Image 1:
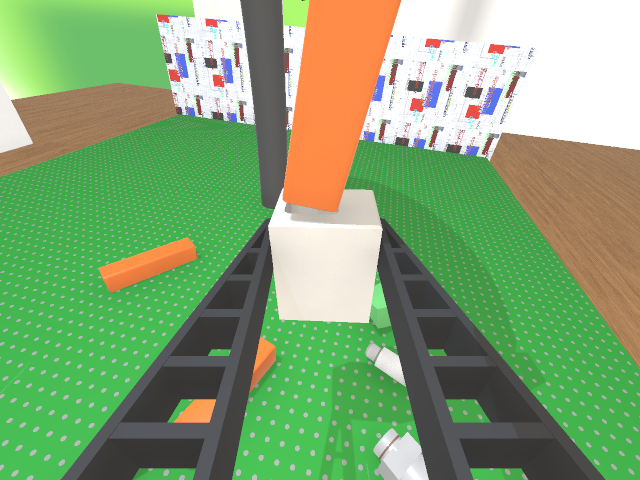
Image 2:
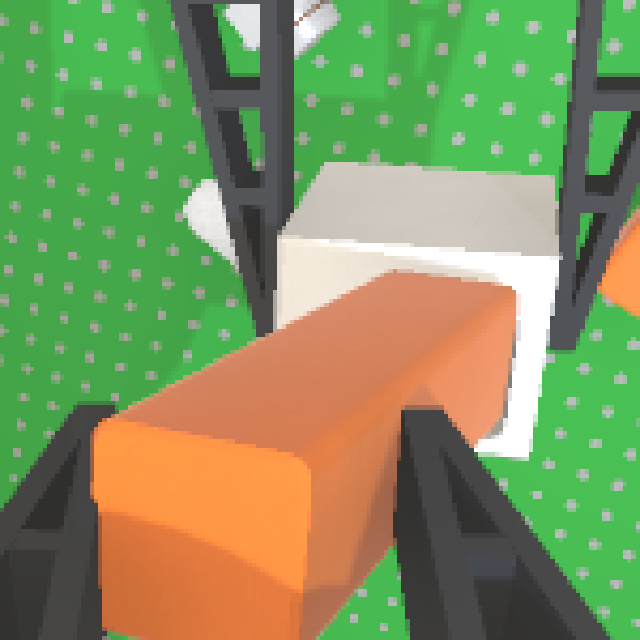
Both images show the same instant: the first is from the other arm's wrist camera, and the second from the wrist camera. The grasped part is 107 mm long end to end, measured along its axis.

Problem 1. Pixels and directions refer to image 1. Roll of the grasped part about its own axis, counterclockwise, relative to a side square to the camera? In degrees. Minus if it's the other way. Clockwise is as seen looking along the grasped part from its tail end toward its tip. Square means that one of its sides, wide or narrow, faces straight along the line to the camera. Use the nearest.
1.9
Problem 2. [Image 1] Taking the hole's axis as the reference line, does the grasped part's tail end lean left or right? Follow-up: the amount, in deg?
11.2° right
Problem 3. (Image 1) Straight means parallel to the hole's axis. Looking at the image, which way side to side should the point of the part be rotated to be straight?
Right
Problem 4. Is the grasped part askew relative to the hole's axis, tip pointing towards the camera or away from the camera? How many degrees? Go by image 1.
8.2° away
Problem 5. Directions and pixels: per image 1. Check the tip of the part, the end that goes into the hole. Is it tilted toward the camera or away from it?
Away from it
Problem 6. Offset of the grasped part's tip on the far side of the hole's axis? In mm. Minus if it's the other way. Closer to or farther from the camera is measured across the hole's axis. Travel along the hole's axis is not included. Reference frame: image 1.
-8
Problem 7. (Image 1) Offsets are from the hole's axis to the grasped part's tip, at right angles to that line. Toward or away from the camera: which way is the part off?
Toward the camera
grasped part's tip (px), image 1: (311, 193)
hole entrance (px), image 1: (312, 201)
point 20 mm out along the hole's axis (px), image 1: (312, 163)
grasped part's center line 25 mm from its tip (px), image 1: (322, 143)
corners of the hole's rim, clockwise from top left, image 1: (290, 190), (338, 191), (338, 214), (283, 213)
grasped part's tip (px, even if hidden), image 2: (441, 346)
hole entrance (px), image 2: (441, 371)
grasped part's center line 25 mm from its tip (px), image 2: (403, 377)
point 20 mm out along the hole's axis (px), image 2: (435, 413)
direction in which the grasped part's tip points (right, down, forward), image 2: [0.41, -0.32, 0.85]
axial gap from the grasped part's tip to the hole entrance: 8 mm
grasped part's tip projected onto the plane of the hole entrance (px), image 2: (444, 330)
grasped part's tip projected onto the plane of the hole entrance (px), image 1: (312, 208)
